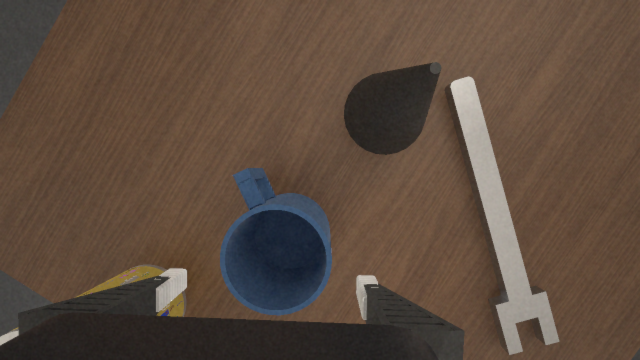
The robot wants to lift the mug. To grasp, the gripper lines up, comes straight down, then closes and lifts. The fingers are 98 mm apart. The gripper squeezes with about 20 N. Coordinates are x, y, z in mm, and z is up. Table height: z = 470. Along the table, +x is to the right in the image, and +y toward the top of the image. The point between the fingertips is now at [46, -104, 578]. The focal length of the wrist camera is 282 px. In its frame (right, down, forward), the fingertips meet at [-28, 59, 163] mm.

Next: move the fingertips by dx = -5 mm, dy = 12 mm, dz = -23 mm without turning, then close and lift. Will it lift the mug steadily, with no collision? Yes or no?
No
